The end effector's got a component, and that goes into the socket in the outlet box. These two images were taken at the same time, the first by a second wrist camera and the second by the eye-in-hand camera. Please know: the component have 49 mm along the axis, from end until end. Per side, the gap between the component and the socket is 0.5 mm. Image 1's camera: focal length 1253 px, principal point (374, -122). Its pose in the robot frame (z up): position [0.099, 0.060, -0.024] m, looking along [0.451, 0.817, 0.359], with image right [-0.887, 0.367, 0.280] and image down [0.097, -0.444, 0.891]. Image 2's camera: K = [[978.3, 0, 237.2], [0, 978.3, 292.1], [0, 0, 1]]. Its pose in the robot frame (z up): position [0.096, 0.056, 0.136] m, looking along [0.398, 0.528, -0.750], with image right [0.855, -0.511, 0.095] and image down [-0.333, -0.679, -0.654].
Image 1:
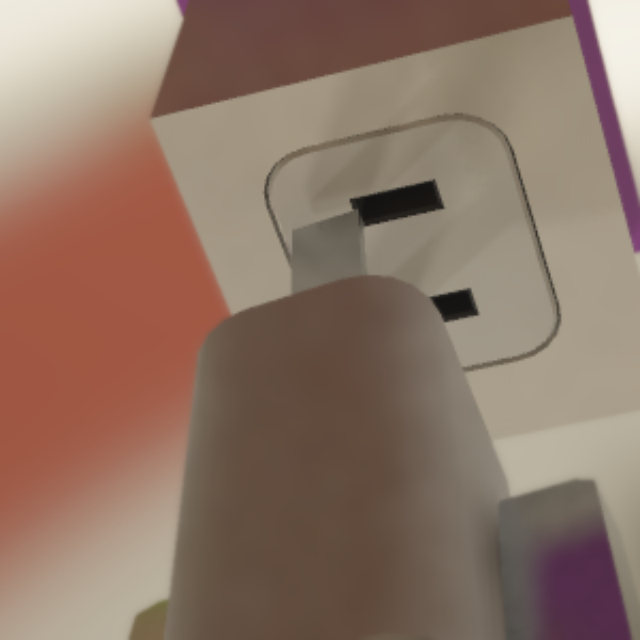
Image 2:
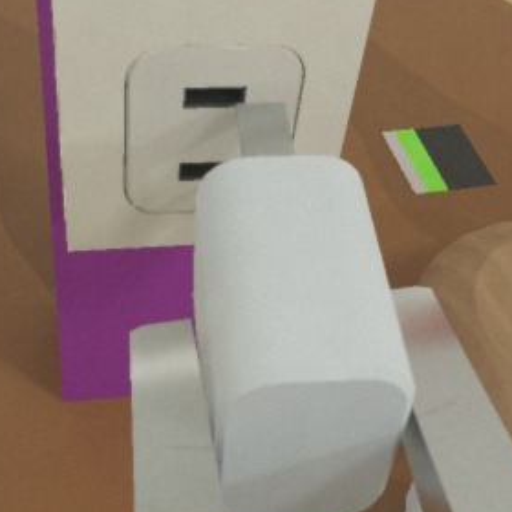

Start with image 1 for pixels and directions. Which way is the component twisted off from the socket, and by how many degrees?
Counterclockwise, 2.7°

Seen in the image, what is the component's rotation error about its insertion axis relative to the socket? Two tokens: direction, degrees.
anticlockwise 2.7

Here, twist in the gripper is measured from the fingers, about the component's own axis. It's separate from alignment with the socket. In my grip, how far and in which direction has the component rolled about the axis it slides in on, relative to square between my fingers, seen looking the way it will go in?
4.2° clockwise

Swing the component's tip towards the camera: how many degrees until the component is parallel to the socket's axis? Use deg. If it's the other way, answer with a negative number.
+1.4

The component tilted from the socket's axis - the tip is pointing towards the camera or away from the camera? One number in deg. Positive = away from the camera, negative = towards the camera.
+1.4

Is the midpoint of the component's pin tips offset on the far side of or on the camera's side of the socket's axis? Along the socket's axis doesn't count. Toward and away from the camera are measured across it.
Far side

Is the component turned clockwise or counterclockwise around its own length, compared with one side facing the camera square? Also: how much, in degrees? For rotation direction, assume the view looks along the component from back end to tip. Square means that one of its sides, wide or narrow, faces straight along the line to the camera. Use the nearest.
Counterclockwise, 17.1 degrees

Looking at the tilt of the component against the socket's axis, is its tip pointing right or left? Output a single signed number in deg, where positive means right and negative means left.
-3.7

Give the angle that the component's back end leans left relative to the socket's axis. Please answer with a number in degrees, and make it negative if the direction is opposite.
-3.7
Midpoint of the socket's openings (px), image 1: (415, 258)
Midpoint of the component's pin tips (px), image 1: (350, 277)
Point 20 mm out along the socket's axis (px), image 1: (418, 426)
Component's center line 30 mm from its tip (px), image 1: (363, 555)
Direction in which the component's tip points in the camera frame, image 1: [-0.05, -0.36, 0.93]
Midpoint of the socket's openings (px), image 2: (211, 135)
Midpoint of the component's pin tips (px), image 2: (256, 143)
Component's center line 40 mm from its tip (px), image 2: (296, 387)
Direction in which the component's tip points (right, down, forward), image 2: [-0.09, -0.76, 0.64]
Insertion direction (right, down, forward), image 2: [-0.16, -0.75, 0.64]
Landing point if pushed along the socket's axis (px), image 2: (255, 137)
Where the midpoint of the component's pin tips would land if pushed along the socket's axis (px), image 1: (351, 268)

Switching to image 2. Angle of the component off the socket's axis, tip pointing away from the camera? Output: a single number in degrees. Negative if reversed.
+0.8

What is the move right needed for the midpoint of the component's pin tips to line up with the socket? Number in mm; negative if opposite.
-6

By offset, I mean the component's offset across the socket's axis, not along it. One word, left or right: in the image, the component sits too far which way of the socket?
right
